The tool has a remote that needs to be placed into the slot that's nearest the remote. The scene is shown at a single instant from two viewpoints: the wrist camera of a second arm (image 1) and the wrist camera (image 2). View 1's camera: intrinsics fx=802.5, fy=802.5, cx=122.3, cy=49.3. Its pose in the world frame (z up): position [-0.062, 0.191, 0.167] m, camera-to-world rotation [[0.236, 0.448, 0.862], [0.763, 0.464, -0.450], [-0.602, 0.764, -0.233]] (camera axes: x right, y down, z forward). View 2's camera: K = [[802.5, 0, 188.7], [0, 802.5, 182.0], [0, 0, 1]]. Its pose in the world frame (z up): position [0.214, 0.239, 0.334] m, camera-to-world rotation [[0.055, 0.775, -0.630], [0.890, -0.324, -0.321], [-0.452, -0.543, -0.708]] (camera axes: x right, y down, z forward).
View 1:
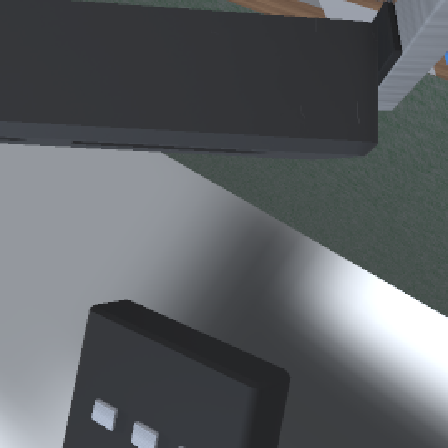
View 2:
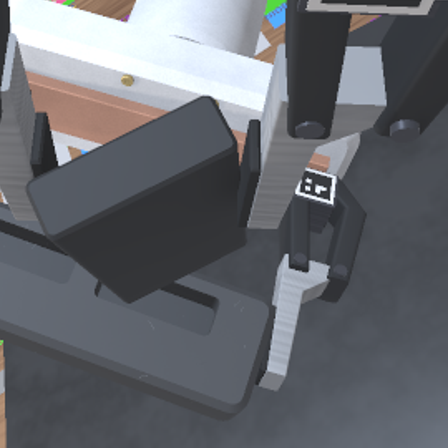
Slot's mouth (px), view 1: (172, 147)
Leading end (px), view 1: (185, 336)
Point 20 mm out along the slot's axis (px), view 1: (168, 254)
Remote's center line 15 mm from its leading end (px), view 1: (169, 418)
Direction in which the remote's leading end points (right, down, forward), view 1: [0.19, -0.98, 0.02]
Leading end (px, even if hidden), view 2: (178, 255)
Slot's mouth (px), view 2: (157, 297)
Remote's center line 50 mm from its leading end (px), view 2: (155, 211)
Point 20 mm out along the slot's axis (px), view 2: (160, 280)
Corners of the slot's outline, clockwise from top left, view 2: (107, 257), (221, 299), (208, 337), (92, 295)
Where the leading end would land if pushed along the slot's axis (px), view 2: (170, 287)
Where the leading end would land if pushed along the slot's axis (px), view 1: (192, 147)

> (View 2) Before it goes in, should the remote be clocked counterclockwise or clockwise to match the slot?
clockwise

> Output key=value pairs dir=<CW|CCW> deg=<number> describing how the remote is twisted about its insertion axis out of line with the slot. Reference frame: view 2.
dir=CCW deg=45

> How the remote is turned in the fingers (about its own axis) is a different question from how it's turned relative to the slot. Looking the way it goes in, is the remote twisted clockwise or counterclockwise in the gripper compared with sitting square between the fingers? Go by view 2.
It's twisted counterclockwise in the gripper.

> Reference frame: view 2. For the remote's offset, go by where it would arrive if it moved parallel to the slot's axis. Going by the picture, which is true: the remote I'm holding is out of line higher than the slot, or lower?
higher

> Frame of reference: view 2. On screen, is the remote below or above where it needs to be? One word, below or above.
above

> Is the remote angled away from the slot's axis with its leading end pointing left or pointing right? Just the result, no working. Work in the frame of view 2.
Right

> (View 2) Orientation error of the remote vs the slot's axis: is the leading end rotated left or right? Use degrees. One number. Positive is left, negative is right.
-10

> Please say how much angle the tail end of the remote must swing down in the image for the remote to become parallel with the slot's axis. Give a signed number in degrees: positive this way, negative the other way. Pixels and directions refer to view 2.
-6

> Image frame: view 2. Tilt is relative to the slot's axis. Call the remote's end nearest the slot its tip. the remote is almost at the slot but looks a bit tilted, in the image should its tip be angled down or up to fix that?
its tip should be angled down.

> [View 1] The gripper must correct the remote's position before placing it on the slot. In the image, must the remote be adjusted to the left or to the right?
To the left

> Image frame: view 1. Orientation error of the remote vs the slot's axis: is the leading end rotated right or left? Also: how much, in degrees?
Right, 9 degrees

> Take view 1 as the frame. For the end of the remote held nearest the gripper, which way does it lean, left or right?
left
